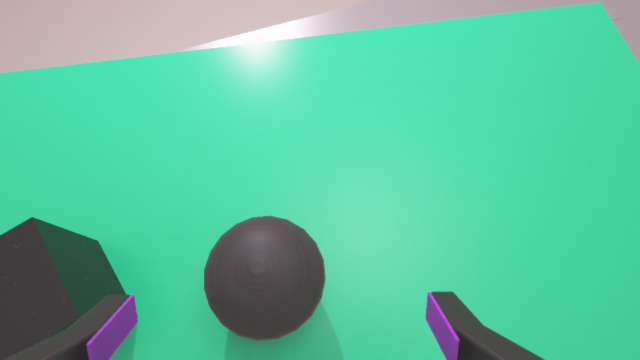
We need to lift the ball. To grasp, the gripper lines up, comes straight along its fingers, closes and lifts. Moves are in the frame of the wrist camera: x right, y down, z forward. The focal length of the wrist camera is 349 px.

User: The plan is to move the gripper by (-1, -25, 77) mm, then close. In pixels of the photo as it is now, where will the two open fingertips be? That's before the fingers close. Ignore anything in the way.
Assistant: (206, 212) and (382, 211)

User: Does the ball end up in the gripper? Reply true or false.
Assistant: false

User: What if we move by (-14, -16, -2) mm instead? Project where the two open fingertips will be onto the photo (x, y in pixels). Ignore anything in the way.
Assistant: (91, 261) and (386, 259)

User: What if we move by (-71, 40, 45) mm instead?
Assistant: (36, 358) and (248, 355)

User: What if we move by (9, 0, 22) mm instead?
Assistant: (187, 287) and (431, 285)

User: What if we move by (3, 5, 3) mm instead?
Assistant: (150, 319) and (432, 316)
